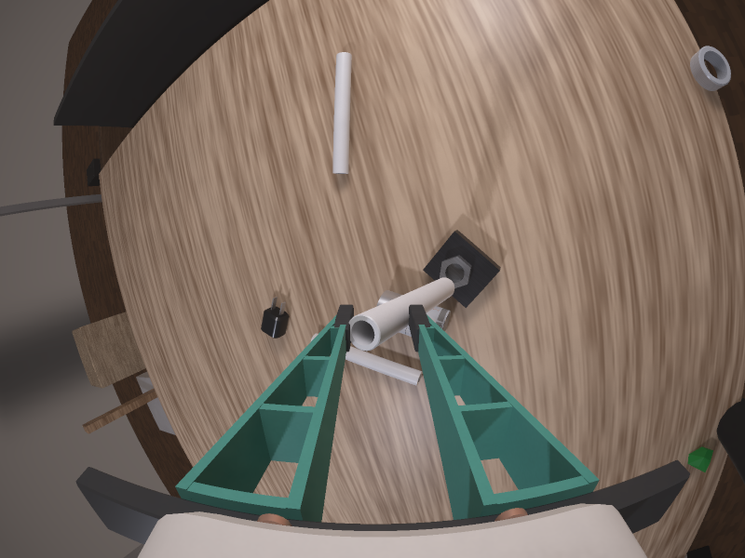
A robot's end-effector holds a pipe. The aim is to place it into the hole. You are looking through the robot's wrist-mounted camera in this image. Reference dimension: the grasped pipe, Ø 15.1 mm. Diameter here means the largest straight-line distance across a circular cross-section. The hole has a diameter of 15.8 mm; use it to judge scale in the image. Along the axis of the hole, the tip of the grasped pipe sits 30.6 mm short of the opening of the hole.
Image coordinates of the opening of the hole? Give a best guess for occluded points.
(454, 273)
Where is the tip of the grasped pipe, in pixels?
(444, 287)
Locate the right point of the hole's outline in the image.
(464, 273)
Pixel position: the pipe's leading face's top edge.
(445, 277)
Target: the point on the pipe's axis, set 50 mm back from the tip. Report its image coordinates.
(422, 300)
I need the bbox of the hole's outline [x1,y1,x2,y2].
[445, 263, 464, 282]
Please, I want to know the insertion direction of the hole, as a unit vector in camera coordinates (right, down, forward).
[0.40, -0.21, 0.89]
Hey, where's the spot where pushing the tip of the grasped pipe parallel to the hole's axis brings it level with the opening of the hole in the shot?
(452, 278)
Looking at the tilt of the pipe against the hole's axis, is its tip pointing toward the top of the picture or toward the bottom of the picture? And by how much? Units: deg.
down, 5°
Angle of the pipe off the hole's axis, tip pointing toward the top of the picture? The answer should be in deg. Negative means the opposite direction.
-5
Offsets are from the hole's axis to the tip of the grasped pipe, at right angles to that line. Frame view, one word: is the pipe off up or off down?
down
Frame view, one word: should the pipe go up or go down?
up
